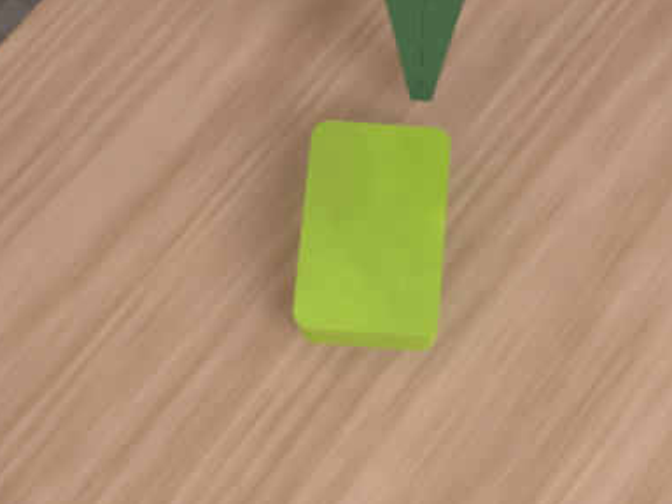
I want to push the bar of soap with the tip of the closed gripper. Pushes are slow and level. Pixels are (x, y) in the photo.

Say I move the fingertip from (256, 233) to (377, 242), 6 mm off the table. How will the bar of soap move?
It slides along with almost no turn.

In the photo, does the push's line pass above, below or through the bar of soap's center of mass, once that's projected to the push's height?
Through it

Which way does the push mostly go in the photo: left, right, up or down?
right
